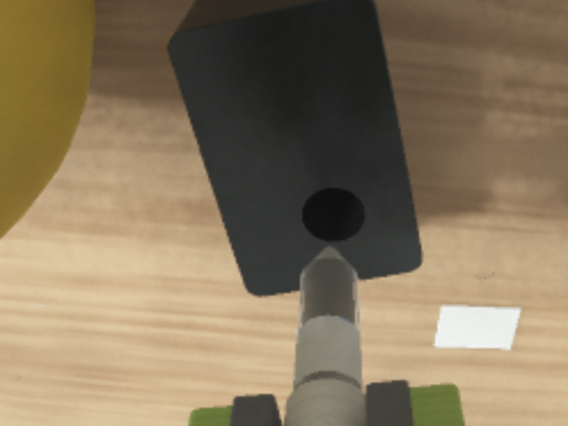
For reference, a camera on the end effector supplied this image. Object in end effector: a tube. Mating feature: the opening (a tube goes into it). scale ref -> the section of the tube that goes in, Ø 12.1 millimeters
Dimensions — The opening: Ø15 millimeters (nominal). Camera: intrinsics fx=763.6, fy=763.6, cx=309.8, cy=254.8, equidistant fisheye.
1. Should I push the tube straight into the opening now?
Yes. It's lined up and straight, so guide it straight in.
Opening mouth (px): x=333, y=215
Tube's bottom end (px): x=329, y=252
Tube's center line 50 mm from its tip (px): x=327, y=417
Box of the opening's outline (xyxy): [301, 187, 365, 241]
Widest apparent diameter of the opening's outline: 63 px
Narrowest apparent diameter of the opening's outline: 54 px
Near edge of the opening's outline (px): x=333, y=187
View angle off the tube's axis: 34°
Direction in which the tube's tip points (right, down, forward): [0.03, -0.56, 0.83]
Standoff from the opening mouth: 0.0157 m
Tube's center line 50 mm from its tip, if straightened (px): x=328, y=417
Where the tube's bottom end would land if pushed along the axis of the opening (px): x=329, y=215
